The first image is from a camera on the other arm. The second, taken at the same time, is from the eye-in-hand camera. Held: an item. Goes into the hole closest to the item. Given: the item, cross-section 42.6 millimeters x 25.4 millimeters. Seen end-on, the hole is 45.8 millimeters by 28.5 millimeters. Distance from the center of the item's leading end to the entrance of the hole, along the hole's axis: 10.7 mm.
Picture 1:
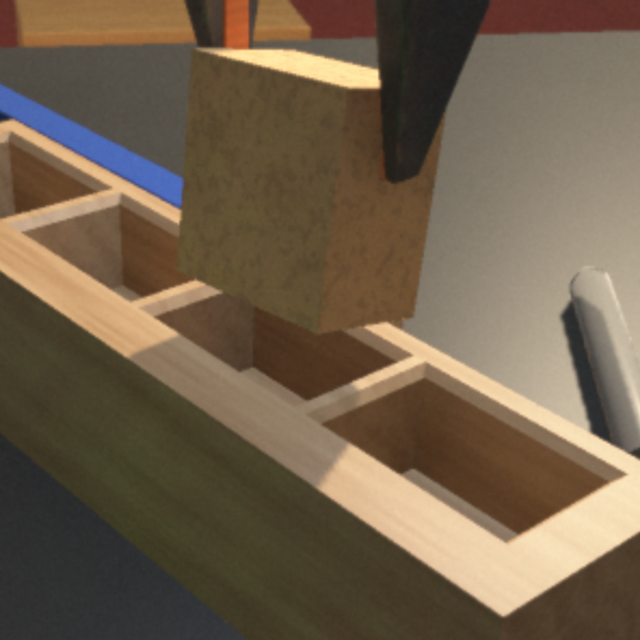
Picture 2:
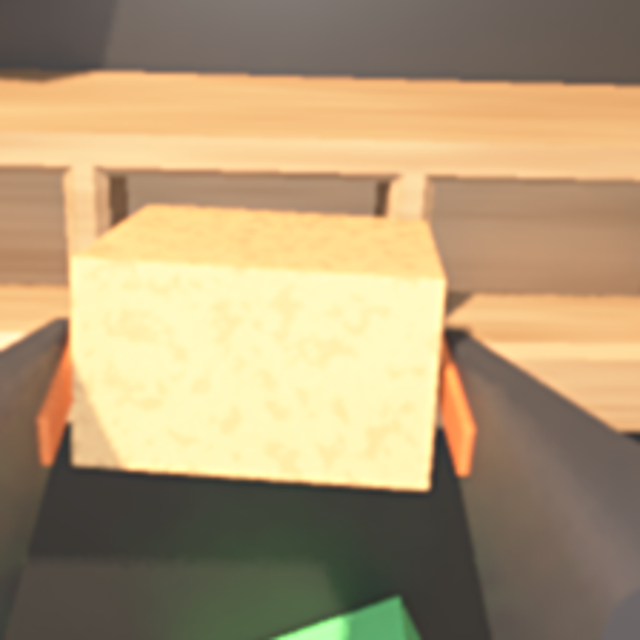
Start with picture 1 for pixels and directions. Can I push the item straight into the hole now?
No. Tilt the item's back end 4° to the left and 11° nearer to the camera, pivoting on its leading end. Shift the item 3.5 mm to the left and 4.4 mm further from the camera. Then push it straight in.
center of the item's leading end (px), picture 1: (292, 294)
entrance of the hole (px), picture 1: (273, 330)
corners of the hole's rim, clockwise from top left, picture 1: (151, 308), (255, 272), (400, 354), (294, 399)
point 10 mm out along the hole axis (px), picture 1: (275, 286)
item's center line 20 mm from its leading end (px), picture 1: (303, 192)
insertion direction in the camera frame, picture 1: [-0.04, 0.79, 0.61]
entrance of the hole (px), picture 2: (249, 265)
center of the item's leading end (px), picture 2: (283, 293)
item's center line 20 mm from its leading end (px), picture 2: (270, 326)
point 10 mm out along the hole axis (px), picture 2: (247, 288)
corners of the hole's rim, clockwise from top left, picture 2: (105, 178), (392, 185), (381, 345), (113, 340)
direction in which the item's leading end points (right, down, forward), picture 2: [0.07, -0.25, 0.97]
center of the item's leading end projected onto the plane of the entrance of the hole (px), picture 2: (282, 268)
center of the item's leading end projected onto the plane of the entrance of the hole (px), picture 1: (289, 342)
